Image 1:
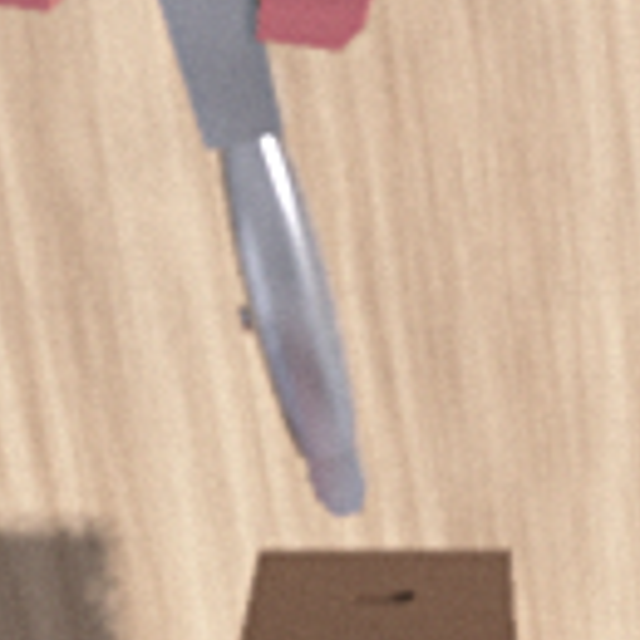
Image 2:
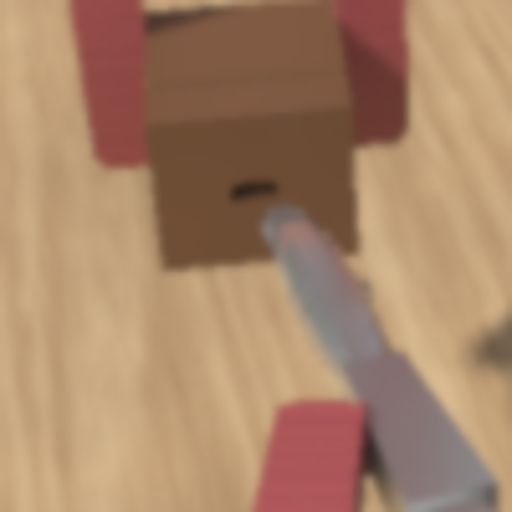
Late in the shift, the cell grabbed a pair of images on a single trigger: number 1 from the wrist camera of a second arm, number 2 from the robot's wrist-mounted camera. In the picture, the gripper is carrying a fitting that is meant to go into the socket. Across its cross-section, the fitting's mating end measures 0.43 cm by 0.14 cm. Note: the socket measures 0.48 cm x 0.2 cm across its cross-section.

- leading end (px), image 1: (347,513)
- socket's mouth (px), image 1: (380,596)
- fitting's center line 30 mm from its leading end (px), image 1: (238,91)
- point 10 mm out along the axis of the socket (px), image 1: (378,465)
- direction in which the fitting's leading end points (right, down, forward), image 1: [0.21, 0.90, 0.39]
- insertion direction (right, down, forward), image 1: [0.00, 0.92, 0.39]
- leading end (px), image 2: (279,209)
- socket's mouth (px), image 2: (254,191)
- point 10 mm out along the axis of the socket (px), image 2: (259,250)
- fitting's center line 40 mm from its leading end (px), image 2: (425,476)
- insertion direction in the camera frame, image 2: [-0.13, -0.50, 0.86]
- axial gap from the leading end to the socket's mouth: 7.4 mm
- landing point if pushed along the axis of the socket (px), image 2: (275,167)
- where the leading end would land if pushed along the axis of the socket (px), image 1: (350,611)
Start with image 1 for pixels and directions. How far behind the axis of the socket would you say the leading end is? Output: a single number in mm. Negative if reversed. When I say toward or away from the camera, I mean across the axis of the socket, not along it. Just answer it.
-2.3
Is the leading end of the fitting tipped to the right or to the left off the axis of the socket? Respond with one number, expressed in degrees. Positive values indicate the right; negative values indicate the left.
12
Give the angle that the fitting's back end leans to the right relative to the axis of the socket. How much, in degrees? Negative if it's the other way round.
-12
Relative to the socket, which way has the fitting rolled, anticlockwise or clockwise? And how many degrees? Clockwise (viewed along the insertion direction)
Can't tell exactly from this view: somewhere between 28° clockwise and 3° anticlockwise. I'd look again from closer, or from another side.
